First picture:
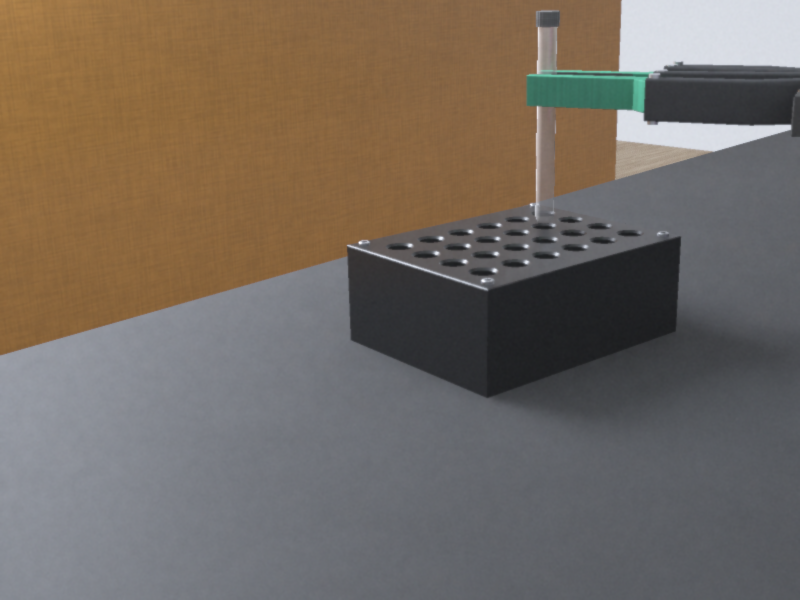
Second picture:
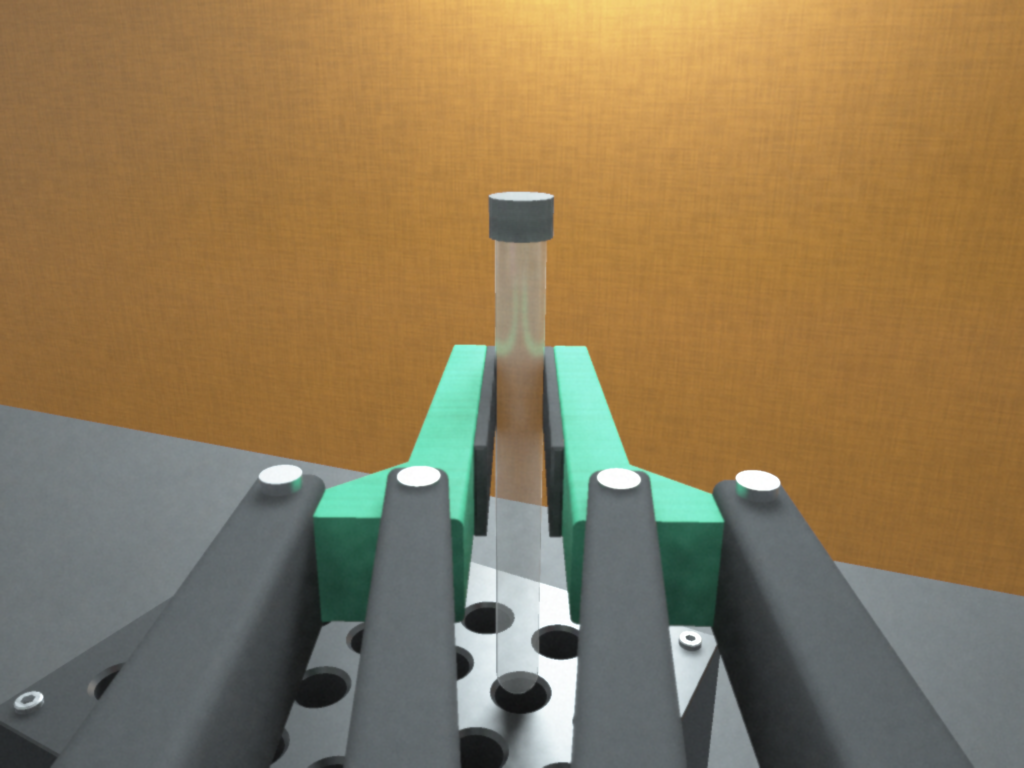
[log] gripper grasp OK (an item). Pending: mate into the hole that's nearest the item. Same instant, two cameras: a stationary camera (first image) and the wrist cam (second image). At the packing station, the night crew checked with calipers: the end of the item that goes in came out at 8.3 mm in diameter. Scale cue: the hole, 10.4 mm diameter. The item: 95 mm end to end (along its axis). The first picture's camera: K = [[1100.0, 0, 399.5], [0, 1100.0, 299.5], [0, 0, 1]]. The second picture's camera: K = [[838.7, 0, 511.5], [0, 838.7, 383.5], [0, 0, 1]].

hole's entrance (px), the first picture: (544, 226)
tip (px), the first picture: (544, 224)
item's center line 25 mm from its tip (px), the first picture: (545, 170)
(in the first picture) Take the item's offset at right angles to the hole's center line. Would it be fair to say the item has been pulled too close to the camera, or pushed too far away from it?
pulled
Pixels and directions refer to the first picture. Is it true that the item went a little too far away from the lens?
No
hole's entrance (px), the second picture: (520, 691)
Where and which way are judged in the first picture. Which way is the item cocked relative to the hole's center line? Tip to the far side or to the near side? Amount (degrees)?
0 deg
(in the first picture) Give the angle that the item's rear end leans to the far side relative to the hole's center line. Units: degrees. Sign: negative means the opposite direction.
0
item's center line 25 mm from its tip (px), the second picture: (518, 578)
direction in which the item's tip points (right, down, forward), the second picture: [0.00, 0.94, 0.34]
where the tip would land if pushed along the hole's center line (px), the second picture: (517, 692)
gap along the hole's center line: 1 mm
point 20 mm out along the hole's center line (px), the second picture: (522, 605)
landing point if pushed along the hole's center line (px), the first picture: (544, 226)
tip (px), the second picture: (517, 688)
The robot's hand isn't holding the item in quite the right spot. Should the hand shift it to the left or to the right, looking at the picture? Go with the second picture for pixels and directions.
It should shift it to the right.
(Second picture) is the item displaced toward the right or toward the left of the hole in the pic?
toward the left
